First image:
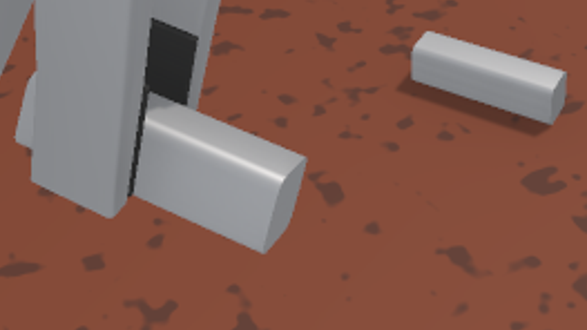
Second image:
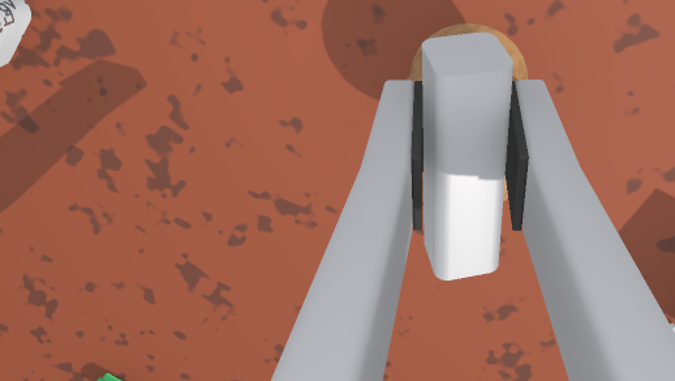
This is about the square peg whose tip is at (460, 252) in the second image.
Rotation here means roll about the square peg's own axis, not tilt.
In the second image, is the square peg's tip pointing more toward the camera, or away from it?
away
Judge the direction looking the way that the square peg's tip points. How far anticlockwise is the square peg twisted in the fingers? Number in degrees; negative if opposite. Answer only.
14
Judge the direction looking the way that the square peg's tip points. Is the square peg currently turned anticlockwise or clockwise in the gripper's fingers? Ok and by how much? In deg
14° anticlockwise
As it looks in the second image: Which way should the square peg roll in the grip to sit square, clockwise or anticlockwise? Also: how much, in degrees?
14° clockwise
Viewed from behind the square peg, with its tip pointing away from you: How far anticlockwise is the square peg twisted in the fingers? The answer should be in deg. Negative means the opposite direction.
14
